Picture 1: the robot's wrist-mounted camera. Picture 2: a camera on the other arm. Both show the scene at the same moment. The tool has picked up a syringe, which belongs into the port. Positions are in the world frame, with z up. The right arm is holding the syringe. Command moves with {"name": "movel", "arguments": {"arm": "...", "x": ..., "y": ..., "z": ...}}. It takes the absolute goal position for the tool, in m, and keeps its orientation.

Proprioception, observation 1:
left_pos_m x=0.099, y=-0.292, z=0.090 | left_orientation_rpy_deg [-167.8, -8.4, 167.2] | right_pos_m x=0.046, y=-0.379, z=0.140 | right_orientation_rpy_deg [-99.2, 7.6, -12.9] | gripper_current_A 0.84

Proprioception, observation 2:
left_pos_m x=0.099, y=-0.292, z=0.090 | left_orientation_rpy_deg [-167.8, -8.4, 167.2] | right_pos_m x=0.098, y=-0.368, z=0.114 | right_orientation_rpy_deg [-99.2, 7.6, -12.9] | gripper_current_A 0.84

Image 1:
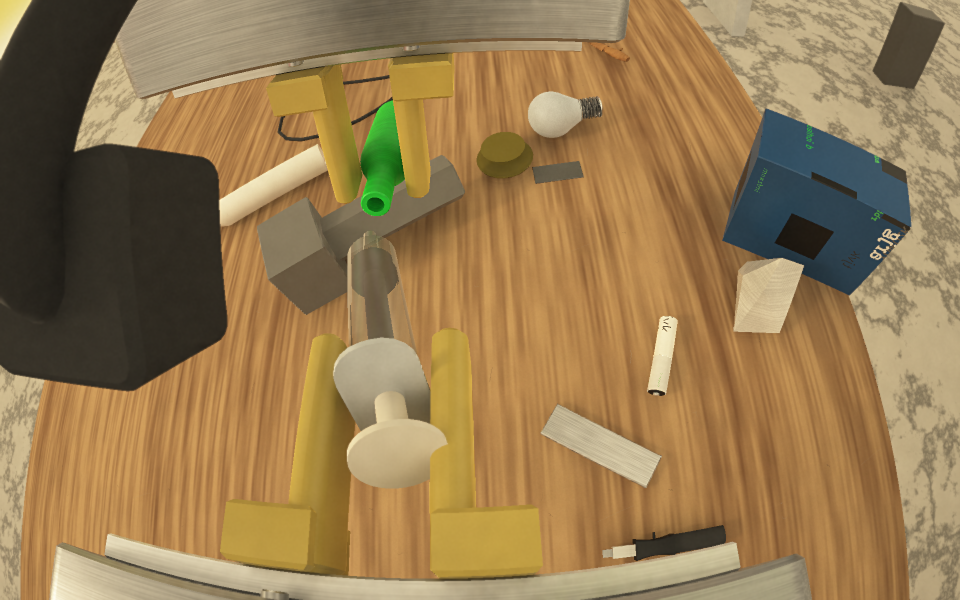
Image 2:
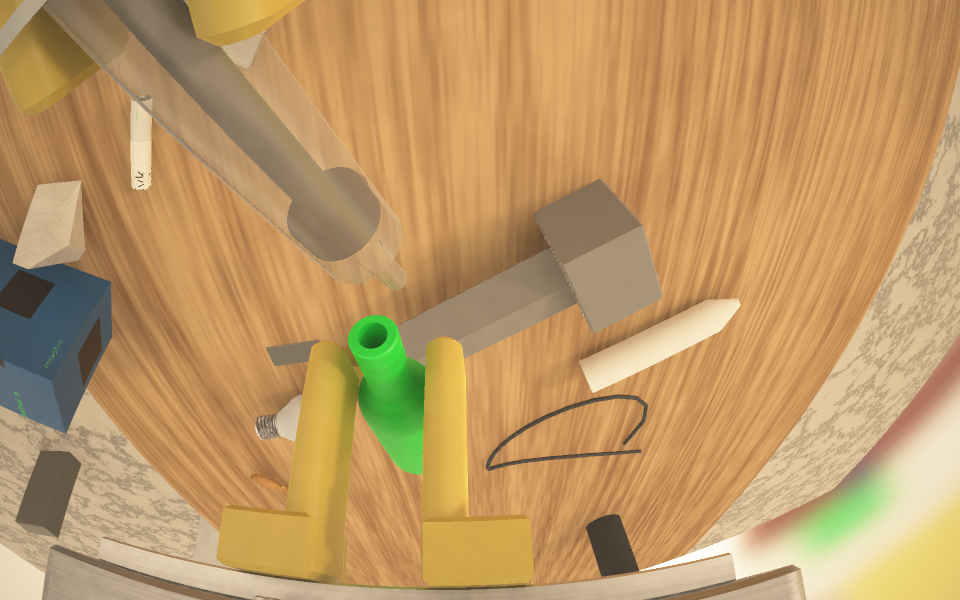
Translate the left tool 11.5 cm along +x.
{"name": "movel", "arguments": {"arm": "left", "x": 0.214, "y": -0.292, "z": 0.090}}

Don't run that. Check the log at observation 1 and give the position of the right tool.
x=0.046, y=-0.379, z=0.140
